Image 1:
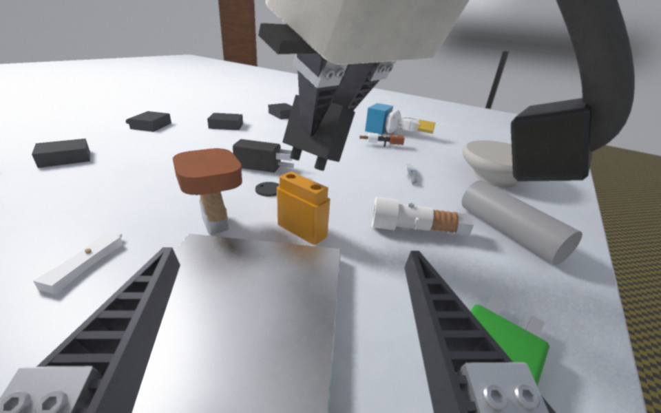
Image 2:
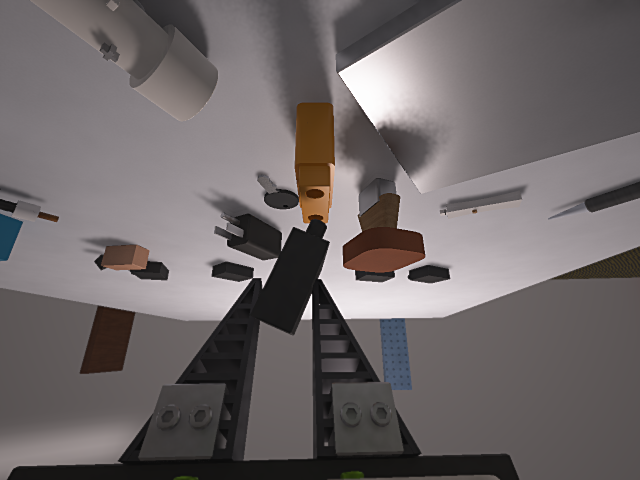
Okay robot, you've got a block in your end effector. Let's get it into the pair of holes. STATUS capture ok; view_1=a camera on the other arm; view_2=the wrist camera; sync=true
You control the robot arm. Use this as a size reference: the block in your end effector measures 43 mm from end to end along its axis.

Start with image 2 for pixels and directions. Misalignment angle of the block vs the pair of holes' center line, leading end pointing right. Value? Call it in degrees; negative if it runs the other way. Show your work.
Leading end at (317, 233)
30 mm back along its center line: (289, 297)
If it were straight, that would be at (317, 303)
The difference has a component of 28.6 px left
At about 2.48 px/mm, that's 28.6 / 2.48 = 11.5 mm
Its back end leans asin(11.5 / 30) = 23° that way, so its leading end points right
Answer: +23
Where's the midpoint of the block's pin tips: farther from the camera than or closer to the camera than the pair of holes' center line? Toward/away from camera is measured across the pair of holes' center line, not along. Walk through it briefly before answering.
Image 2: leading end at (317, 233), pair of holes at (315, 207)
Image 1: leading end at (306, 164), pair of holes at (303, 181)
Let g be the gap along the axis, d the offset away from image 2's camera, and s the offset to the right in image 2
s ≈ 1.2 mm
In image 2 it looks 11.7 mm out along the axis: 0.89 g + 0.46 d = 11.7
In image 1 it looks 1.7 mm across the axis (right is positive): -0.74 d - 0.68 s = 1.7
Solving: g = 14.9 mm, d = -3.4 mm
Answer: Closer
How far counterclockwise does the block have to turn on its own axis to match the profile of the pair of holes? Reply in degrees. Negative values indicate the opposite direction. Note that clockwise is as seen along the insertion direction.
+4
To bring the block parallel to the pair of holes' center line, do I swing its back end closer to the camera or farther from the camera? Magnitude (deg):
0°
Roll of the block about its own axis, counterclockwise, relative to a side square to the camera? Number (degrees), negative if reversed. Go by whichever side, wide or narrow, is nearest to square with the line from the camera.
+5
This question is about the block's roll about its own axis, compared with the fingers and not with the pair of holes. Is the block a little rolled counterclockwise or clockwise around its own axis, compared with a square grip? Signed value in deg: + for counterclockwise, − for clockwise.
0
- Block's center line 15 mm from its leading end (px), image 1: (312, 143)
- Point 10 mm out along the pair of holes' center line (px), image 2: (315, 226)
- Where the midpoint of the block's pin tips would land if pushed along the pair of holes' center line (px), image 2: (317, 203)
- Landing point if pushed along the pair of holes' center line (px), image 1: (305, 183)
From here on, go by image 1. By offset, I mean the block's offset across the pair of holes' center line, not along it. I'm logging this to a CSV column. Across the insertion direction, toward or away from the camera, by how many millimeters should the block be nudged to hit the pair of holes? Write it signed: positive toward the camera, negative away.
-3.2
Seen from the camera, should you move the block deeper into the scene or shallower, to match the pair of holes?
Deeper
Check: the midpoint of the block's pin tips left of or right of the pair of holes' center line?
Right
